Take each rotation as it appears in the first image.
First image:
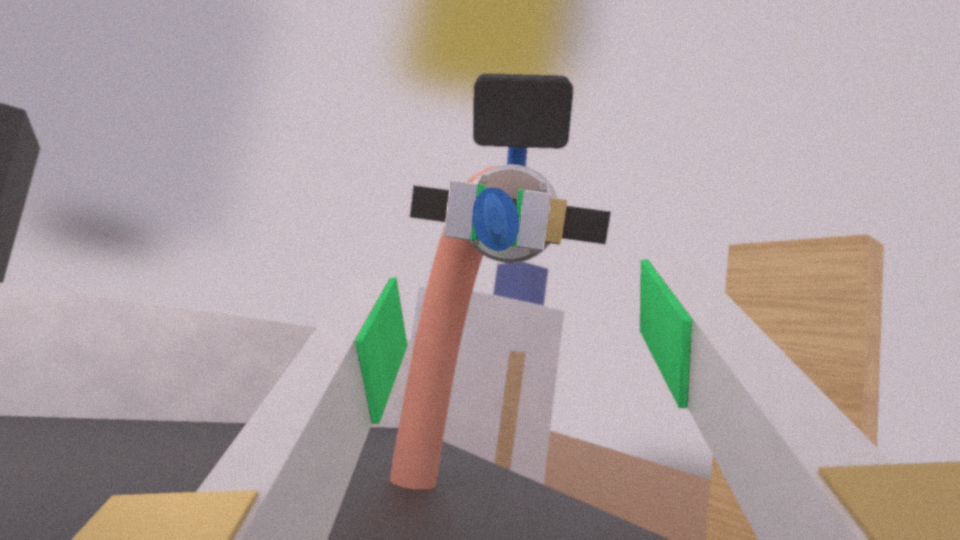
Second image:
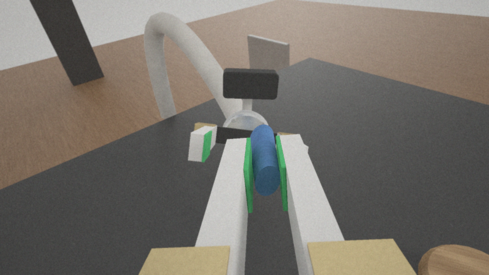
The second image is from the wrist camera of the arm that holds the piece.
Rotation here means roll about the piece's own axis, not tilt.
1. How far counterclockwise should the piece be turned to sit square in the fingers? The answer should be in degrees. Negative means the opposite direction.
-19
